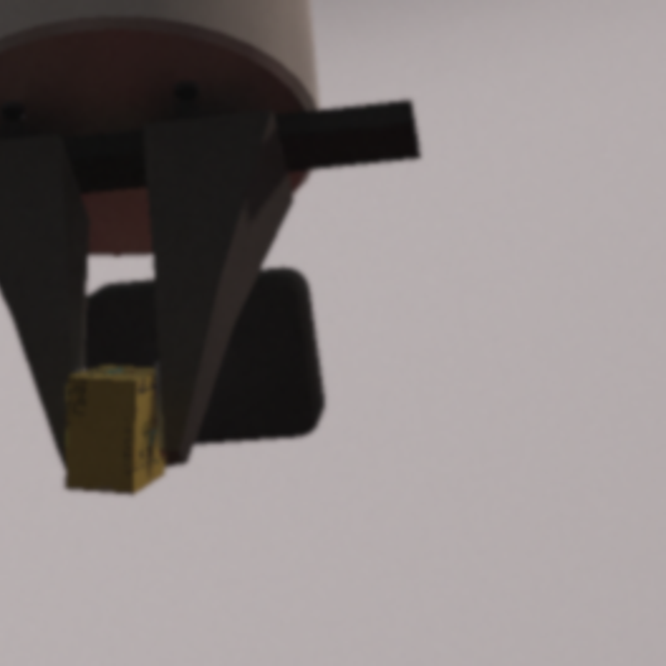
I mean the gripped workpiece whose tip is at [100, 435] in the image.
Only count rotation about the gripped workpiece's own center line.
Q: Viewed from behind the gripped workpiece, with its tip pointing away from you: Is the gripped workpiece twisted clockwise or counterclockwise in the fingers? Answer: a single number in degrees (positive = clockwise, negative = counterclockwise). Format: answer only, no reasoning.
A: -8
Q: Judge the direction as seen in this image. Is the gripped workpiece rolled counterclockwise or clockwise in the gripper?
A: Clockwise
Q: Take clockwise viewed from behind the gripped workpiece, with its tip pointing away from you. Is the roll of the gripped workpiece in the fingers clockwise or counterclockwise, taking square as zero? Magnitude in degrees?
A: Counterclockwise, 8 deg
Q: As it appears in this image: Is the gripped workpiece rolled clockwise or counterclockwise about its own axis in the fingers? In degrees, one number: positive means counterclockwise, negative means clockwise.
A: -8
